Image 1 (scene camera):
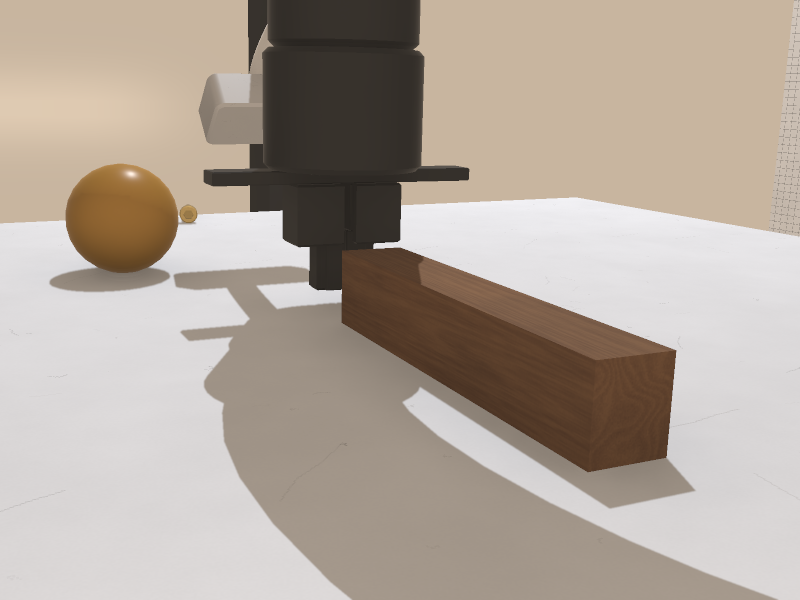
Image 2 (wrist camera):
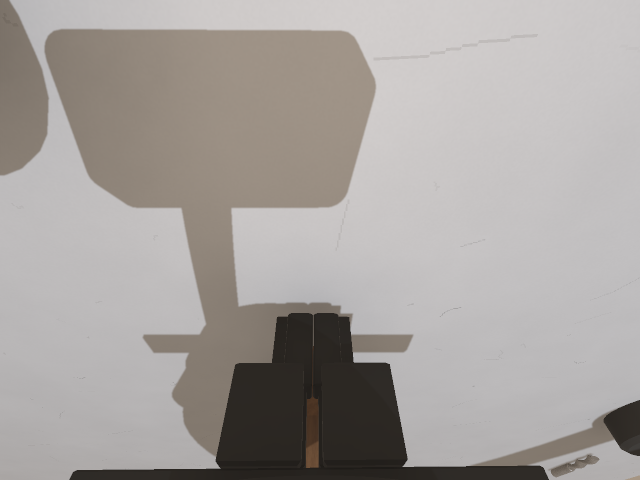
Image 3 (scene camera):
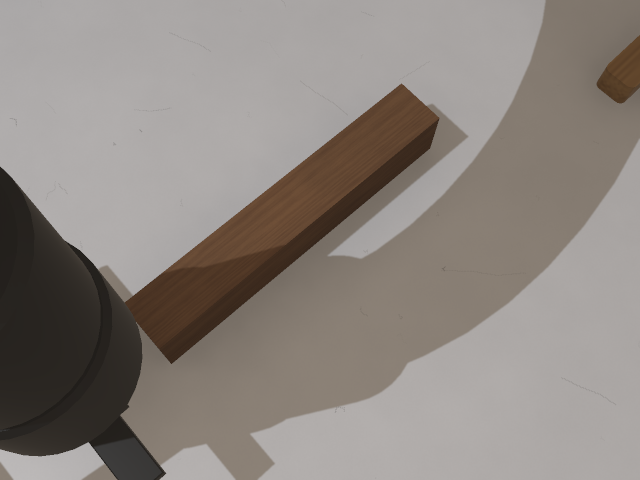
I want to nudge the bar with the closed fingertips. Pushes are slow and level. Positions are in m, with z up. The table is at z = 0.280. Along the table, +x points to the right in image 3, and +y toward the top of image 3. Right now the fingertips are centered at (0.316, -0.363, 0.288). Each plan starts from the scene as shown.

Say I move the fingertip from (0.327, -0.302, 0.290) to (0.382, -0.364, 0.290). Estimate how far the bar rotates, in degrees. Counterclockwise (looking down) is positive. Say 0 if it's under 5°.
39

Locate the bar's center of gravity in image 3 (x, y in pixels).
(290, 219)

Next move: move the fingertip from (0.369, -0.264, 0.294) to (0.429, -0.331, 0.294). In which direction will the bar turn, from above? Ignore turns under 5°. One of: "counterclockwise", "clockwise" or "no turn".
counterclockwise

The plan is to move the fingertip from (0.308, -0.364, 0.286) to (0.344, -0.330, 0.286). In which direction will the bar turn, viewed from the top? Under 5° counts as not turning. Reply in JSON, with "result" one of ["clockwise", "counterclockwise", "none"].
{"result": "none"}

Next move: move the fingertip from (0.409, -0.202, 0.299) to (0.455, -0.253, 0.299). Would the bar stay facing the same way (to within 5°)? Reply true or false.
false

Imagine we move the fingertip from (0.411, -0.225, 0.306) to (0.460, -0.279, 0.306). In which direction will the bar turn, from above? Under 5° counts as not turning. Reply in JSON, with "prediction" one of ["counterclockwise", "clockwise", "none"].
{"prediction": "clockwise"}

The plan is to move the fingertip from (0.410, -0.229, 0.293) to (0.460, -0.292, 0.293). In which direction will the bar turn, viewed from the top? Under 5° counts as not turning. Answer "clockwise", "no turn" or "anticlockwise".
clockwise
